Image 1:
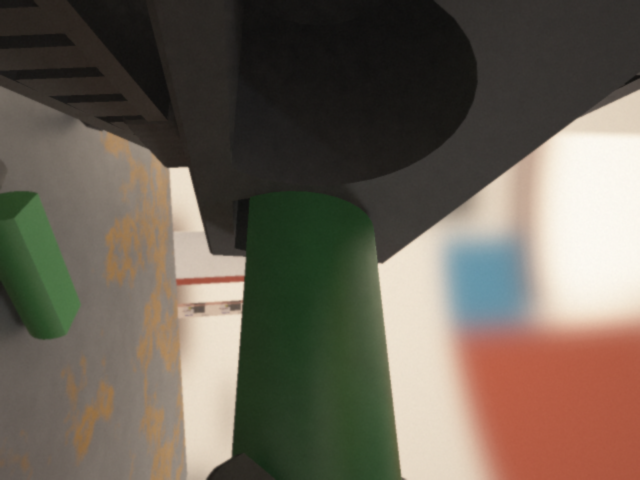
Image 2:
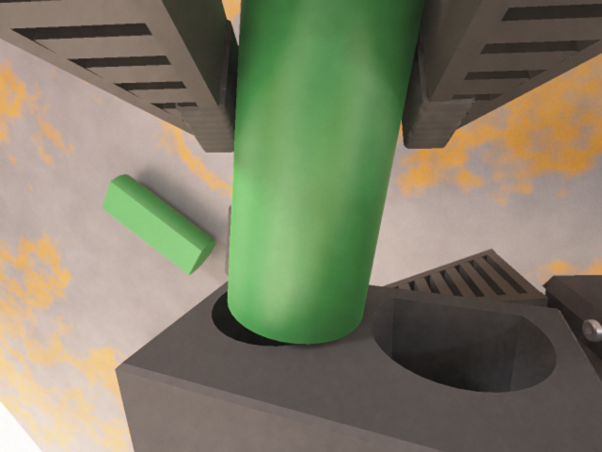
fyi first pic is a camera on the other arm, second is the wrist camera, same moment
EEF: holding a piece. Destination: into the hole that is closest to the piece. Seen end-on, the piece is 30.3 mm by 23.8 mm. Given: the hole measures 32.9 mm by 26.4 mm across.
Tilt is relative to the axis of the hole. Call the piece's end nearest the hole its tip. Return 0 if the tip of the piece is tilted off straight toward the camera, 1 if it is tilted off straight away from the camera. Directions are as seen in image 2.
1
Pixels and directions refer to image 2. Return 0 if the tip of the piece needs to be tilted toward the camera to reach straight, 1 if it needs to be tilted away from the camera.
0
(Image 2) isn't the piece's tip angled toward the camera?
no
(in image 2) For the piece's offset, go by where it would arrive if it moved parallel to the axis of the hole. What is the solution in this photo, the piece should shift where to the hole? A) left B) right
A
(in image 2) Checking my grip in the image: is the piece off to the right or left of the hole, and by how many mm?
Right, 3 mm
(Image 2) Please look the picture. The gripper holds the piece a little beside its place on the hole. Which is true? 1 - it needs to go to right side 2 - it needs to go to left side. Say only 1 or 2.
2
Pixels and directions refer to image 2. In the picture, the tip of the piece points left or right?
left
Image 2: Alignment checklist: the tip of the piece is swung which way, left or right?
left
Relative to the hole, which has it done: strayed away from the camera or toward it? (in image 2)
toward
